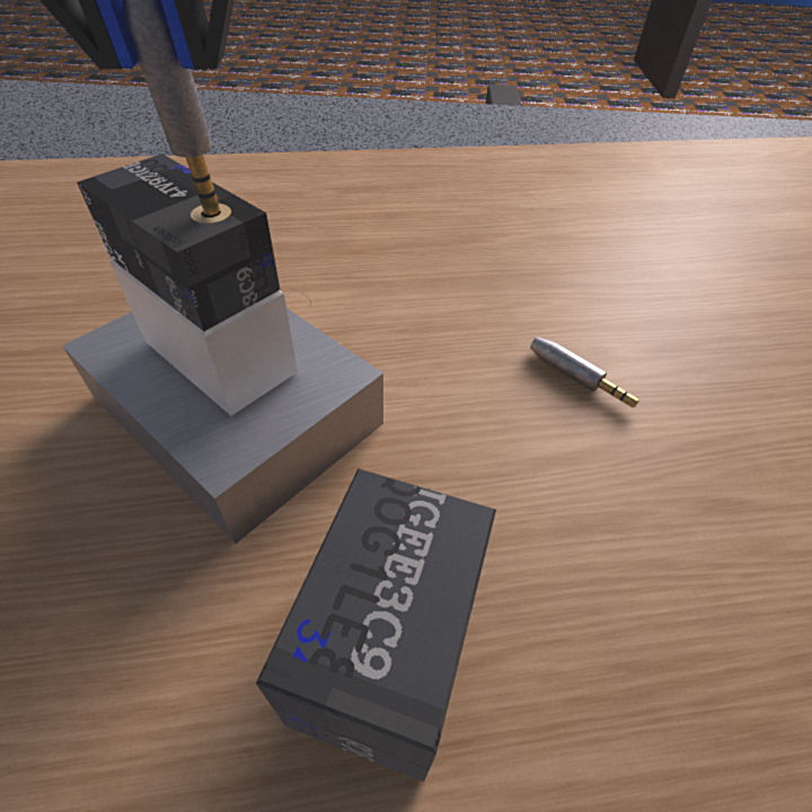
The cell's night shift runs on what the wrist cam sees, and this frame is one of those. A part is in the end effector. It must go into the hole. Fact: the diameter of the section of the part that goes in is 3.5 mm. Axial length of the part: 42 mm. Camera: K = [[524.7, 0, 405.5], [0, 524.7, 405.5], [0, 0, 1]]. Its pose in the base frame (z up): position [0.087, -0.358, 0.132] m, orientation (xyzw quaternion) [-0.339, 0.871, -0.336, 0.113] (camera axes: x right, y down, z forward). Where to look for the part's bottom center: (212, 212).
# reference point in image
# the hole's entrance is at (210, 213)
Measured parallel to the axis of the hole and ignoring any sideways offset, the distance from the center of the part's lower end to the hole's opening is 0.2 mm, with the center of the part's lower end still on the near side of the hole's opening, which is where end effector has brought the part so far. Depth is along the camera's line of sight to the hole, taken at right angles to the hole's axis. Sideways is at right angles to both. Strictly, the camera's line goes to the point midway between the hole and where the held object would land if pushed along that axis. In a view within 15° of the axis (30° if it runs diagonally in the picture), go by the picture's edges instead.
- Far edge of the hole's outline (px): (209, 208)
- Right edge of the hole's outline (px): (220, 211)
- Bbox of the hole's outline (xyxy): [200, 208, 221, 218]
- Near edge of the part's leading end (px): (213, 215)
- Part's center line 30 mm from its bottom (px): (161, 53)
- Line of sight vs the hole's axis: 63 degrees
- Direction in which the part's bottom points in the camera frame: [0.00, 0.61, 0.79]
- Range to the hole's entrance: 12.8 cm
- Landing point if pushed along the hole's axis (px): (212, 213)
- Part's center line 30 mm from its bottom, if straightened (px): (170, 49)
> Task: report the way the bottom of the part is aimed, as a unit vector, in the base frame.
[0.02, -0.07, -1.00]
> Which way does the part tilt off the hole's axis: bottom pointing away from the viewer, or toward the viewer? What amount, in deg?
Away, 3 degrees
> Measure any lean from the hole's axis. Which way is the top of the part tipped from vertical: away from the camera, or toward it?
toward
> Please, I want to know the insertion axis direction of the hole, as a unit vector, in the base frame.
[0.00, 0.00, -1.00]
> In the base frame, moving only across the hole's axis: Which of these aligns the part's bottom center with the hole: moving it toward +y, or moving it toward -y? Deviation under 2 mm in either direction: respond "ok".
ok
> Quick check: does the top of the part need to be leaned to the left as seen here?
No.
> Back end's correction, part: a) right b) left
a
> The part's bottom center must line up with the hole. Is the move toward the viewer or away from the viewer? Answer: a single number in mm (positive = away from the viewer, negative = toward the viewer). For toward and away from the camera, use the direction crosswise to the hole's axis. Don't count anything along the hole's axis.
0.3
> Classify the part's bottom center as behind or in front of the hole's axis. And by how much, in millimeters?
In front, 0.3 mm
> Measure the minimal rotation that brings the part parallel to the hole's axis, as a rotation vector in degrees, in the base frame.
[4, 1, 0]
